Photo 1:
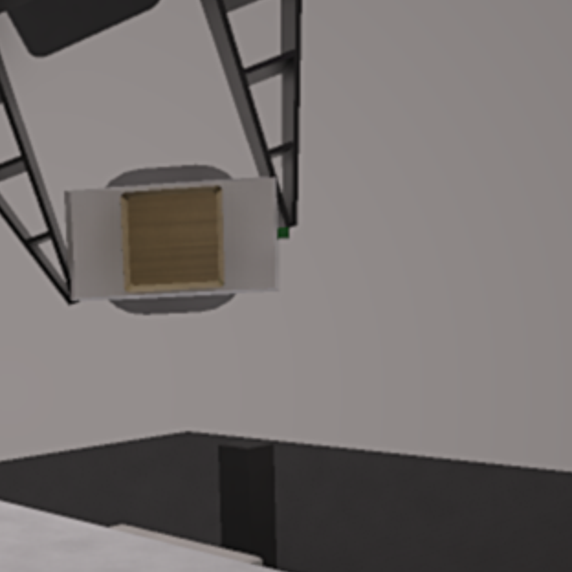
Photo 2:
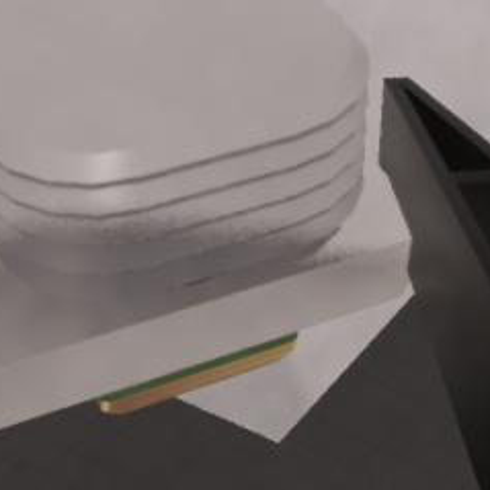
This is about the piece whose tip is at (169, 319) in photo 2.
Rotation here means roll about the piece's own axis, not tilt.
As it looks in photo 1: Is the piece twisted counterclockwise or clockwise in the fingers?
clockwise

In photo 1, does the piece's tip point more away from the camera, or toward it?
toward
